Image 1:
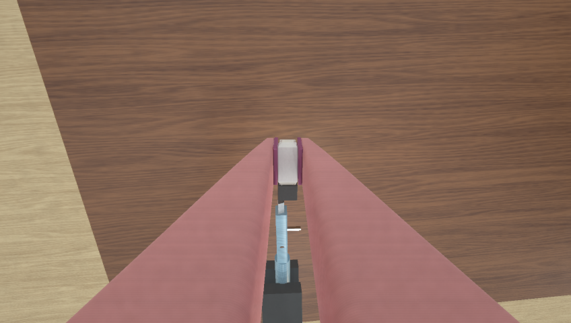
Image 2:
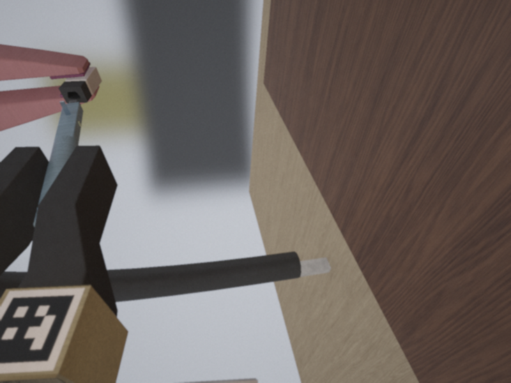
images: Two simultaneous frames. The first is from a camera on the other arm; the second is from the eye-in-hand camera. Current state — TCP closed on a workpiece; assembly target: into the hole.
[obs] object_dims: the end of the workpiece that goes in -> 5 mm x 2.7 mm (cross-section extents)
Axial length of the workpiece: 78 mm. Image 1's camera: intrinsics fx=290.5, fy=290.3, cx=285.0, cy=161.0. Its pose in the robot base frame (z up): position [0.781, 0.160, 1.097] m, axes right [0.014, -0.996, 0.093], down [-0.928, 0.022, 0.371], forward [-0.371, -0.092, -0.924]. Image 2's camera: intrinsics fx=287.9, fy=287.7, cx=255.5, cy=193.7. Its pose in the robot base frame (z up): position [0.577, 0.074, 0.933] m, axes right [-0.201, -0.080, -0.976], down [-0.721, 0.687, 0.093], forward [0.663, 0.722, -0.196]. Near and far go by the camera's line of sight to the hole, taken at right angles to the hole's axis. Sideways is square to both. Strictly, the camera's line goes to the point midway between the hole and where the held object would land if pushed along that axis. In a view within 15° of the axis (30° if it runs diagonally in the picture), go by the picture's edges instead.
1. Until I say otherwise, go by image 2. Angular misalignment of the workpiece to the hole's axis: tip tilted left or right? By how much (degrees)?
left, 10°

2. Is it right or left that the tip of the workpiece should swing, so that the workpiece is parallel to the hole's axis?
right

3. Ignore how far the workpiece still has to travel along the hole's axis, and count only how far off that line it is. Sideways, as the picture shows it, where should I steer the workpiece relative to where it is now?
Further left

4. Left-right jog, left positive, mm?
2.1 mm

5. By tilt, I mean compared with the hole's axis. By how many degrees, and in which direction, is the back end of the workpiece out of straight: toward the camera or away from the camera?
13°, toward the camera

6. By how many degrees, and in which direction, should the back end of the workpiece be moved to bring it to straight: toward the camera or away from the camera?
13°, away from the camera

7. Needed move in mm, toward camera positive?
1.9 mm

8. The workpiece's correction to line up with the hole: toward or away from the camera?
Toward

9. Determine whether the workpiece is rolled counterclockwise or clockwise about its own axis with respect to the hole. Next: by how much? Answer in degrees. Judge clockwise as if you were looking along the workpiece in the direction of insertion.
Unclear from this view: probably between 24° clockwise and 5° counterclockwise. A closer look or another angle would help.
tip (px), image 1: (280, 200)
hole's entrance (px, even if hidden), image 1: (287, 196)
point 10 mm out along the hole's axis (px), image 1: (287, 217)
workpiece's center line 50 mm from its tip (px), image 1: (282, 278)
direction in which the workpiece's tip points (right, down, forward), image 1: [-0.01, -0.87, -0.49]
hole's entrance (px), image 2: (73, 95)
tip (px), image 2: (74, 102)
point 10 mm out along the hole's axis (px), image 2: (65, 106)
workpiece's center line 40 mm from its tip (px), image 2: (64, 150)
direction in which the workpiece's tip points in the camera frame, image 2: [-0.32, -0.68, 0.66]
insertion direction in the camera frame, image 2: [-0.05, -0.73, 0.68]
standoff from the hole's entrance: 2.0 mm
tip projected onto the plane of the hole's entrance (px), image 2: (75, 100)
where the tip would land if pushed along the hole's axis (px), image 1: (280, 196)
